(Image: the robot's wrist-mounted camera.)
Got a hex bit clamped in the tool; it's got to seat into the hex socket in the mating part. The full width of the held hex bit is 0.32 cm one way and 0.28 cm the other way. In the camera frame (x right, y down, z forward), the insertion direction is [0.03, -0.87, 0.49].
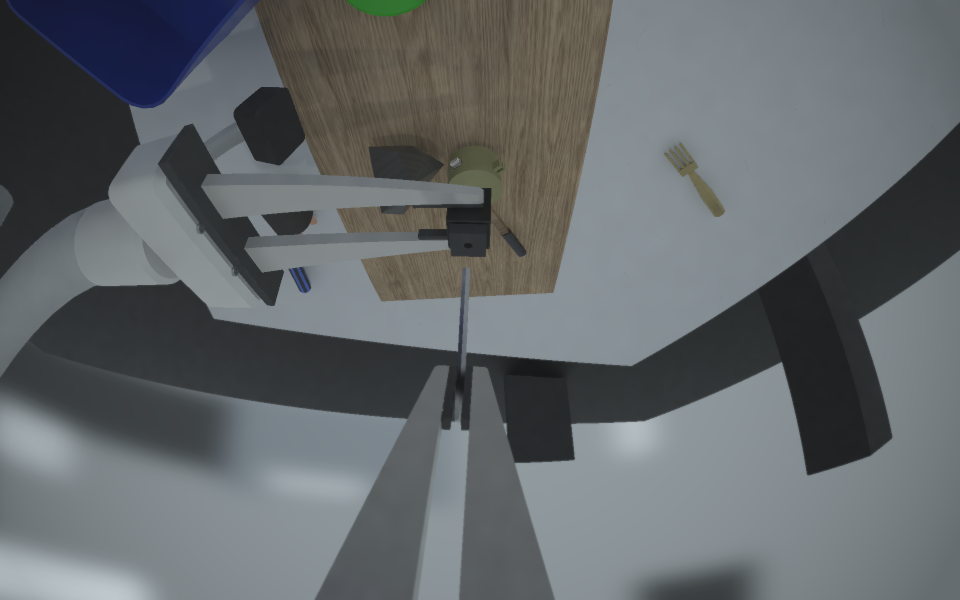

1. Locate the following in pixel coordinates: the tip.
(466, 269)

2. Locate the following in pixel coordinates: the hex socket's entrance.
(468, 245)

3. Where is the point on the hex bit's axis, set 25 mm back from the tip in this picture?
(463, 329)

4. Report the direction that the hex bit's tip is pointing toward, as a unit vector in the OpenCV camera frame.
[0.03, -0.87, 0.50]

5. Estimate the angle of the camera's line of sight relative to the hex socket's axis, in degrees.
52.6

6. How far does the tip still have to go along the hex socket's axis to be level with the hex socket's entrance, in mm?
11.3 mm

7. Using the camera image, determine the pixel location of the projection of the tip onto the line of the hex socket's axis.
(466, 269)

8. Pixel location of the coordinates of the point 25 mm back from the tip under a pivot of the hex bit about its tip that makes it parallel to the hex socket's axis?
(463, 329)

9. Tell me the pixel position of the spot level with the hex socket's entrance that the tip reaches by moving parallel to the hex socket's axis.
(467, 245)

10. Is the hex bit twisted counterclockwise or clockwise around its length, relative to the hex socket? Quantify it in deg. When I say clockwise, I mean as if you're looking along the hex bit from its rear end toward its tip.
Unclear from this view: probably between 27.0 degrees clockwise and 19.0 degrees counterclockwise. I'd look again from closer, or from another side.
